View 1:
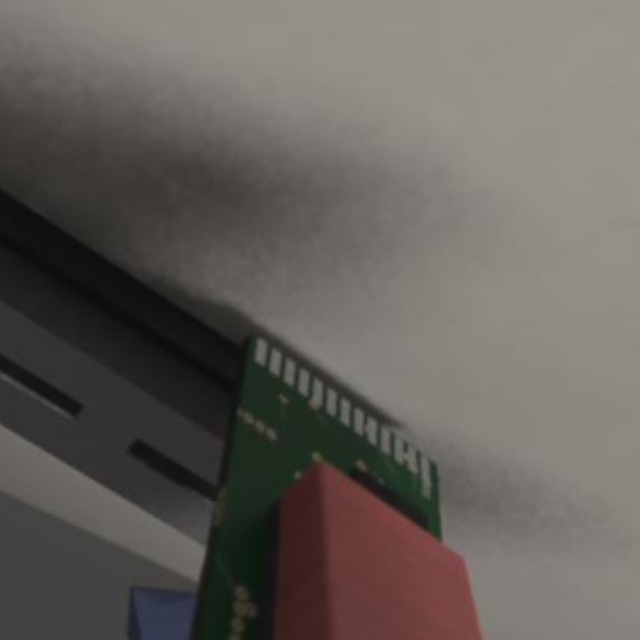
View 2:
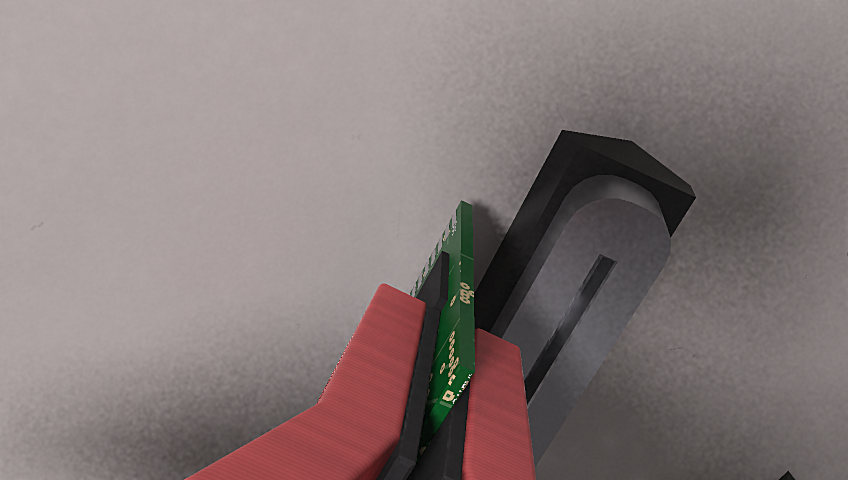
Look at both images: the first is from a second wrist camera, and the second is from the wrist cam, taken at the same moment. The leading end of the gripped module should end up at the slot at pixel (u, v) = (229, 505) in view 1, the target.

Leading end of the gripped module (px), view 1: (342, 402)
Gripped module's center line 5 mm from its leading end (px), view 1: (341, 435)
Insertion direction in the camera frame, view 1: [0.00, -0.37, 0.93]
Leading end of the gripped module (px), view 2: (420, 285)
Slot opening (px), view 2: (558, 340)
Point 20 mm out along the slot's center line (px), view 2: (565, 429)
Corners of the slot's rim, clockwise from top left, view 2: (600, 256), (615, 262), (520, 417), (507, 411)
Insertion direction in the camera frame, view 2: [0.10, -0.42, 0.90]
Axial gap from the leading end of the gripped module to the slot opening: 1 mm
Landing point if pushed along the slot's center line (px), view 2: (421, 280)
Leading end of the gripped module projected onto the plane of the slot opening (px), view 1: (342, 395)

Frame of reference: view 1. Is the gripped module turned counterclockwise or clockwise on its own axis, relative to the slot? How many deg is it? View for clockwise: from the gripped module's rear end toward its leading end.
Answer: Clockwise, 2°

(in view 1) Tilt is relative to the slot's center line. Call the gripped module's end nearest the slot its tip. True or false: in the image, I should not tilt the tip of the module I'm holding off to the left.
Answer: False

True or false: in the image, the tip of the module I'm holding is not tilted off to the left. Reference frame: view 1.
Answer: True

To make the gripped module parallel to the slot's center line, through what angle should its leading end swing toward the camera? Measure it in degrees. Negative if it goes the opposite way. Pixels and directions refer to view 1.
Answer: -3

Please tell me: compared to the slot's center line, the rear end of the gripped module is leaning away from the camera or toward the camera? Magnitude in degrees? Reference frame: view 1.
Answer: Away, 3°

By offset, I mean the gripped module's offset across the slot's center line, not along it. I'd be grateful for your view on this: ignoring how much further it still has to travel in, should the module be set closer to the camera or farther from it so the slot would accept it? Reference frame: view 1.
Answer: farther

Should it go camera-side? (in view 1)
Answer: No.

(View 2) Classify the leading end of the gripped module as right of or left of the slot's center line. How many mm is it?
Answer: Left, 19 mm

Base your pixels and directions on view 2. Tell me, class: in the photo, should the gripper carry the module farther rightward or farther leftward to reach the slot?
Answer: It should carry it farther rightward.
